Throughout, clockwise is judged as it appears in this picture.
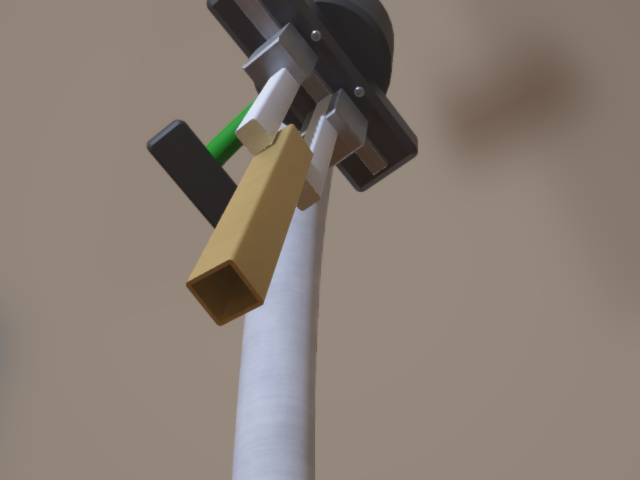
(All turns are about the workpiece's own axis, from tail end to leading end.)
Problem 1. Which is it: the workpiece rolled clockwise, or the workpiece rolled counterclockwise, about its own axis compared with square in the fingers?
Clockwise
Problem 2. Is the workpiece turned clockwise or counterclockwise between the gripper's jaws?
Clockwise
